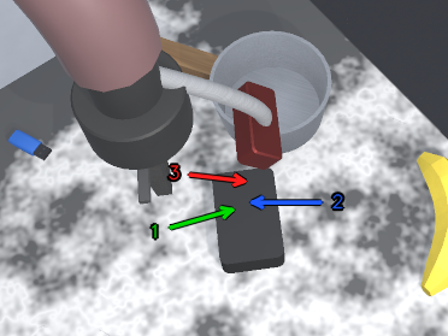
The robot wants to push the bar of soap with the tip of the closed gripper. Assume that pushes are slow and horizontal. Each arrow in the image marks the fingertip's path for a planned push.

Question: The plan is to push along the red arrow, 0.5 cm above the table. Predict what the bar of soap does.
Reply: It slides, and turns clockwise by about 30° (seen from above).
